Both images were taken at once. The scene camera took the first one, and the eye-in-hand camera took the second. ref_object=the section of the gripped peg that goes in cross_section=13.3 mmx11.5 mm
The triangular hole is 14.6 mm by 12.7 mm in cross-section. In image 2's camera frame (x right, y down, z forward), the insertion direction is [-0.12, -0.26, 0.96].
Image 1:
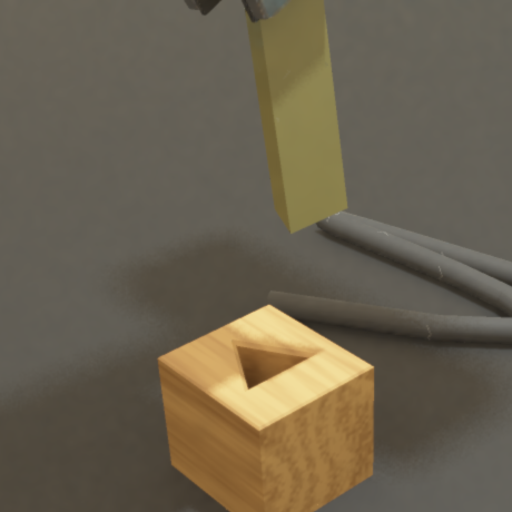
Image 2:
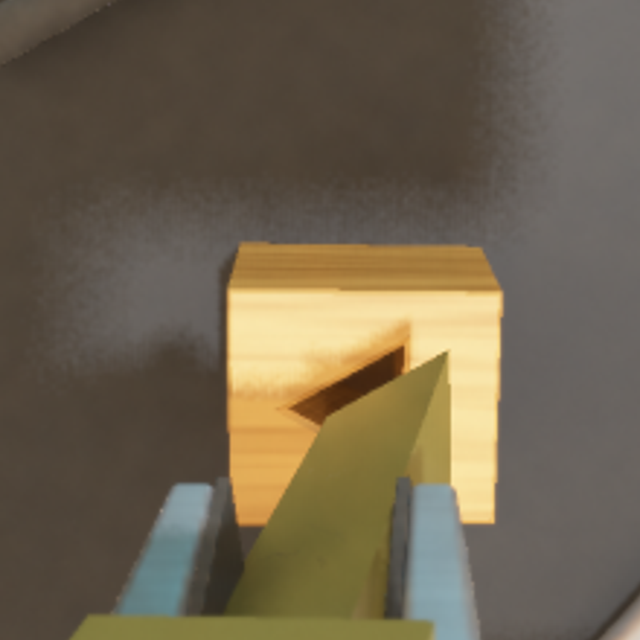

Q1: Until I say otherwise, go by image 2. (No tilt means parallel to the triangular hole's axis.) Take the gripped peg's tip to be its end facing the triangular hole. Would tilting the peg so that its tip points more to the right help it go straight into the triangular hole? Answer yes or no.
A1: no
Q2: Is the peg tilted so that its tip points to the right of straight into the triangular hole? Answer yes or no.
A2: yes
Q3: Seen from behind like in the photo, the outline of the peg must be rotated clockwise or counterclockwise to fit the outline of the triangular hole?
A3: clockwise
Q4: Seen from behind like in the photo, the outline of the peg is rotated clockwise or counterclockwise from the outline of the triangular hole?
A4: counterclockwise
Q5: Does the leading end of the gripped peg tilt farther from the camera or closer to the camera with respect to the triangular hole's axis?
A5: farther
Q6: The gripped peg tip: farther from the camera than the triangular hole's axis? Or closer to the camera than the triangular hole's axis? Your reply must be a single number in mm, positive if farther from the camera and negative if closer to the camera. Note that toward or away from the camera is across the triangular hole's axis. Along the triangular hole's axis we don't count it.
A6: -7
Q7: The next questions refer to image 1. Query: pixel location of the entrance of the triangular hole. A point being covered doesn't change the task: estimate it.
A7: [264, 361]
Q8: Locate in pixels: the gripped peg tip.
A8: [304, 216]
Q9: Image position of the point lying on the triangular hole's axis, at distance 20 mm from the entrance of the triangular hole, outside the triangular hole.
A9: [258, 265]
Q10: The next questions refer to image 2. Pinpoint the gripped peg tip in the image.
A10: [409, 417]
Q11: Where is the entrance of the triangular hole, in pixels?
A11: [364, 410]
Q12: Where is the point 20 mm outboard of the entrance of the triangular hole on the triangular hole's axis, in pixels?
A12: [369, 469]
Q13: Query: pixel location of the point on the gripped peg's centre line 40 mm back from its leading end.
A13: [343, 583]
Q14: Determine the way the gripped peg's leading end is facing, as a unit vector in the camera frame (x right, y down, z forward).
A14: [0.04, -0.24, 0.97]
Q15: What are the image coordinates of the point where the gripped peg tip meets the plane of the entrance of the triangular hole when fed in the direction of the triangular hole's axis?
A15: [397, 342]
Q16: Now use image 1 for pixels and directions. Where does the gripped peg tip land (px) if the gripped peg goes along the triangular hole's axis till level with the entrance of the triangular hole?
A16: [308, 352]
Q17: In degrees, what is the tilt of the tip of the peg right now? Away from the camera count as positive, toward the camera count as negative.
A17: -7°
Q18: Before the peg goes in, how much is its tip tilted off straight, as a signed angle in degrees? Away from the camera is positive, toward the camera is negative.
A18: -7°
